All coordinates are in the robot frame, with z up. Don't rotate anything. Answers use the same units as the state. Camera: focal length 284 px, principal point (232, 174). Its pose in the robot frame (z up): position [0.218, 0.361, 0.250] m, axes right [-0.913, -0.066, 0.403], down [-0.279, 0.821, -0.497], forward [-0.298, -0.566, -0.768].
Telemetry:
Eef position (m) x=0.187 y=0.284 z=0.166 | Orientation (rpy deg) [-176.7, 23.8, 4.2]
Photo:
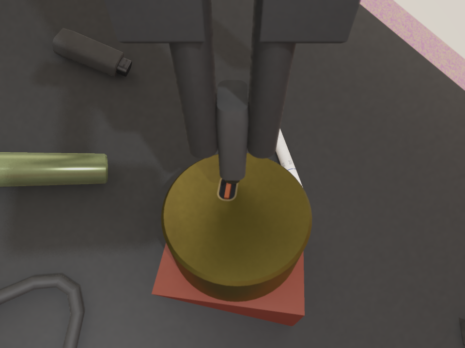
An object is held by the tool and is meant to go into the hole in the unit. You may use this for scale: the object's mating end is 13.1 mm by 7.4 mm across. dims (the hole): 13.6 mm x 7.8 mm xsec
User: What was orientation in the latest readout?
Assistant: [-176.7, 23.8, 4.2]
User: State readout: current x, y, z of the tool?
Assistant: x=0.187 y=0.284 z=0.166
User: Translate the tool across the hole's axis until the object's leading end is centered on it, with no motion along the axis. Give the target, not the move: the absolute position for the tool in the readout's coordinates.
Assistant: x=0.189 y=0.287 z=0.165
